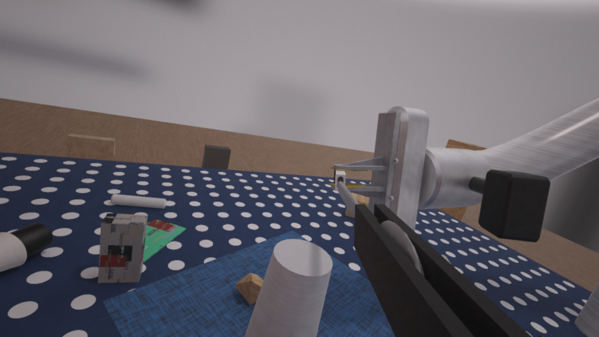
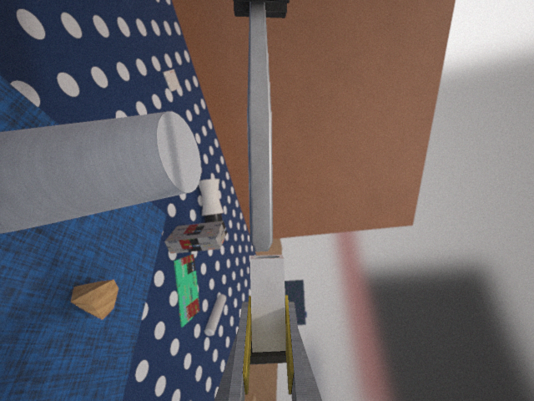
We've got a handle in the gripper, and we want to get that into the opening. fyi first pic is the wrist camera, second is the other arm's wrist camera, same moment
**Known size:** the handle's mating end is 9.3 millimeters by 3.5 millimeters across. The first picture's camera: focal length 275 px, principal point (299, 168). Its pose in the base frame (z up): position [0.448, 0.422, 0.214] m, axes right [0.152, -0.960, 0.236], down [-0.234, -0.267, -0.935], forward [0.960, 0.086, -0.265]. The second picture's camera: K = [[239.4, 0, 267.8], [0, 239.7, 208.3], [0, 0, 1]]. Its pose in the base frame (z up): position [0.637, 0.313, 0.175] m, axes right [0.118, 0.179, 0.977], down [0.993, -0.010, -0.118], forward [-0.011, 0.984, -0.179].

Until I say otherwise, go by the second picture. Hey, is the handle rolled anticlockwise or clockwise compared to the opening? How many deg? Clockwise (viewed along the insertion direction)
2° anticlockwise
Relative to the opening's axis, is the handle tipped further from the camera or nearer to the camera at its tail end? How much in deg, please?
7° nearer
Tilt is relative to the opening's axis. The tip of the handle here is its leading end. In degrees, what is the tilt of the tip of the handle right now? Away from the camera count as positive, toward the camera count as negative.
+7°
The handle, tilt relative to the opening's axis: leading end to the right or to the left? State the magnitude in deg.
0°
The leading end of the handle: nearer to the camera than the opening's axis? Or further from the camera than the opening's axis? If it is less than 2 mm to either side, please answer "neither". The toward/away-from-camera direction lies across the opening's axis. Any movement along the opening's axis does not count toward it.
neither
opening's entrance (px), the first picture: (340, 183)
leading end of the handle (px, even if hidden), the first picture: (339, 186)
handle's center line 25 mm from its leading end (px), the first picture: (344, 193)
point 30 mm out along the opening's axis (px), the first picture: (341, 191)
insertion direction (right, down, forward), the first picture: [0.13, -0.14, 0.98]
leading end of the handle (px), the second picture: (261, 250)
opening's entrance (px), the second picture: (266, 257)
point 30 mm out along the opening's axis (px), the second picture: (264, 182)
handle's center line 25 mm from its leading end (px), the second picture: (260, 188)
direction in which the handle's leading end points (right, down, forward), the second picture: [0.01, 0.99, 0.13]
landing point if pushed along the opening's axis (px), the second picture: (261, 256)
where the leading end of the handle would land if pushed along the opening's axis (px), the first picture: (339, 185)
